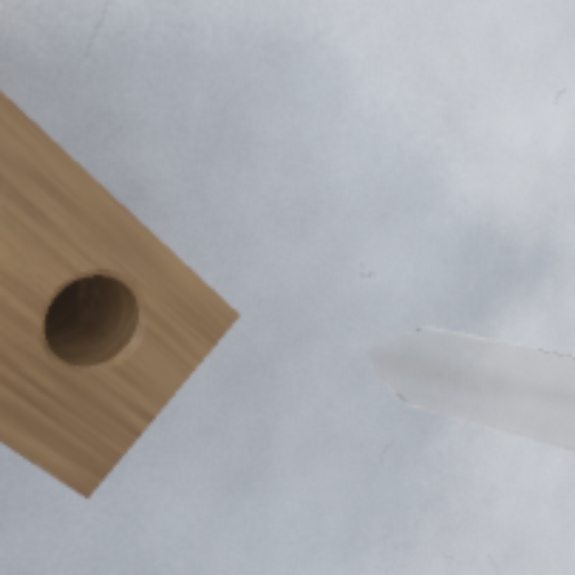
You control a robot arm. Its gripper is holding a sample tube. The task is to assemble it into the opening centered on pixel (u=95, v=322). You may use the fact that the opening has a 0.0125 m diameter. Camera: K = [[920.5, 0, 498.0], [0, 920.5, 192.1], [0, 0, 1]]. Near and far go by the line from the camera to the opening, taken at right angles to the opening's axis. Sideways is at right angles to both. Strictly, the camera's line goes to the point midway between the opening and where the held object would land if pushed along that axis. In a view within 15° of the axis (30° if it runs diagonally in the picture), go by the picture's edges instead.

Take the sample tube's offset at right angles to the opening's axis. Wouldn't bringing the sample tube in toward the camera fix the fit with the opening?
Yes
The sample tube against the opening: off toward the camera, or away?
away
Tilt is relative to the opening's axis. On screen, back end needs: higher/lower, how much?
Lower, 6.4°
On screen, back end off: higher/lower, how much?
Higher, 6.4°
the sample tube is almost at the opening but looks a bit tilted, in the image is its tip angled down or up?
its tip is angled down.
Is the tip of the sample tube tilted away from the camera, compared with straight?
No
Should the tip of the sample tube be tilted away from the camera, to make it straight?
Yes
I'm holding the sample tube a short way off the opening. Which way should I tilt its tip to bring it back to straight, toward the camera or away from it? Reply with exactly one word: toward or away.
away
